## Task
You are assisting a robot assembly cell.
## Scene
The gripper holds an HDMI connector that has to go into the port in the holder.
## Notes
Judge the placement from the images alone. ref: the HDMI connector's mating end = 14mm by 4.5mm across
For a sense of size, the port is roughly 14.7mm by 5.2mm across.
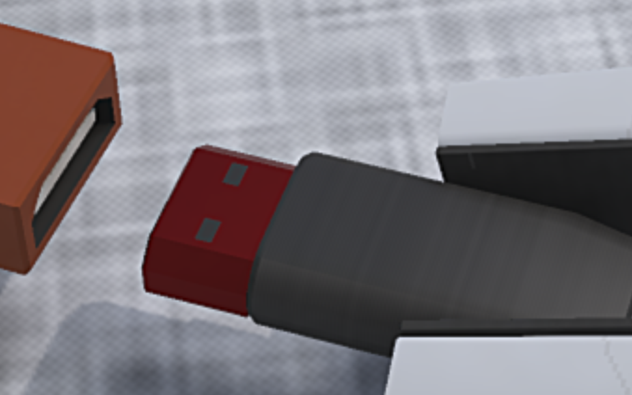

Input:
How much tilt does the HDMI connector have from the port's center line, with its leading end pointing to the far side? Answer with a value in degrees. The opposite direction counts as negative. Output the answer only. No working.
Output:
-1.7
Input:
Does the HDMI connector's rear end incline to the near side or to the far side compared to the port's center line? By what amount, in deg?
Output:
1.7° to the far side
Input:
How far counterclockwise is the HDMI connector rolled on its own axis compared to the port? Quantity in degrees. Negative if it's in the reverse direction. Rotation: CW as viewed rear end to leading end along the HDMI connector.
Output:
0.0
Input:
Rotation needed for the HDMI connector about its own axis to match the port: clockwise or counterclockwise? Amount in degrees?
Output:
0.0°
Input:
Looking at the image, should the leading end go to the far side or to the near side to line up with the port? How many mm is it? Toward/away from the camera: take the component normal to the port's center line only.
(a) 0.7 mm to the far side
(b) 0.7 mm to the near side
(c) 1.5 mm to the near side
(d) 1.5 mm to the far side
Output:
c
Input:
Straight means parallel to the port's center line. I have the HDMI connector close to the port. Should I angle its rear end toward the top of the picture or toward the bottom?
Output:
Bottom
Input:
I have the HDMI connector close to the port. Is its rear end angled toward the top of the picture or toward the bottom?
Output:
Top
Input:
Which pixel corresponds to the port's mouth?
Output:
(73, 163)
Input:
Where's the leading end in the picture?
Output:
(173, 208)
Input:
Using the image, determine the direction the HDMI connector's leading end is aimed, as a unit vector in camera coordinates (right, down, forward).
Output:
[-0.95, -0.22, 0.20]
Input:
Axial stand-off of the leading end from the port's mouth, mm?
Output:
8.6 mm
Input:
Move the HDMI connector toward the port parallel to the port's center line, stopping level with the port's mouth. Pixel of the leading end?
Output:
(75, 180)
